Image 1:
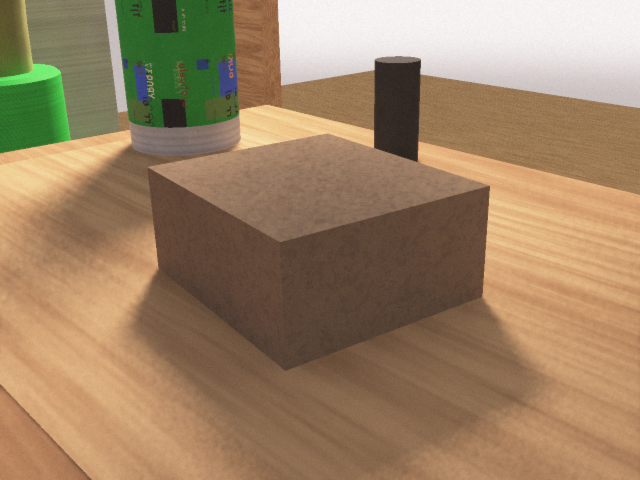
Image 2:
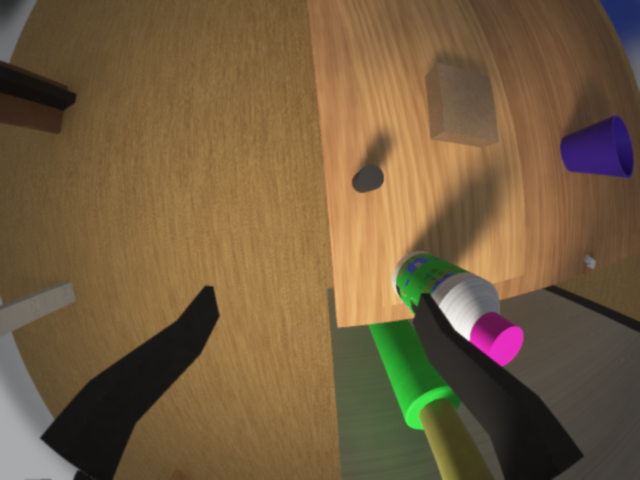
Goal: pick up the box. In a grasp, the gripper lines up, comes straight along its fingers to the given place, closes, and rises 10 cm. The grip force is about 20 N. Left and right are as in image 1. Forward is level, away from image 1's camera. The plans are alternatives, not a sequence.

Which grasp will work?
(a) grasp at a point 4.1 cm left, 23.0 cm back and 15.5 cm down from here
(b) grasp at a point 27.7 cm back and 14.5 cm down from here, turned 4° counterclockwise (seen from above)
(a)

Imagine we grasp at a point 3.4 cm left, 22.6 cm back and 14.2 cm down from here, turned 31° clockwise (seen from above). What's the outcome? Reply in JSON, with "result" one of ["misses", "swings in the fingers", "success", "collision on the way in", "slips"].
{"result": "collision on the way in"}

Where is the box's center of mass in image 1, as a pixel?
(310, 230)
